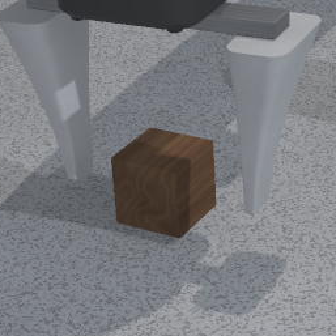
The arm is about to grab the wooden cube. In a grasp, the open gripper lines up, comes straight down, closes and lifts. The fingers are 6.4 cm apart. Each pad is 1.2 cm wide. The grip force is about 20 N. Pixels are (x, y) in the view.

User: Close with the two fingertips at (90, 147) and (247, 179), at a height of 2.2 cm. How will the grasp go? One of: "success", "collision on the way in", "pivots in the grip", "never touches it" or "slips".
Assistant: success
